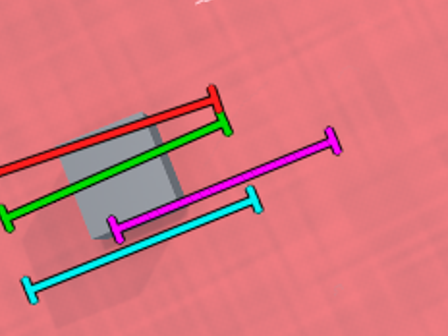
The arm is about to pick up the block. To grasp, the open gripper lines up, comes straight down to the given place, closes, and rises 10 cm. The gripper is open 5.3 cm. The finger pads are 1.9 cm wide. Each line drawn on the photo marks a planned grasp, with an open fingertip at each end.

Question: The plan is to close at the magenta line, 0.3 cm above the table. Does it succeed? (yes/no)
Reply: no
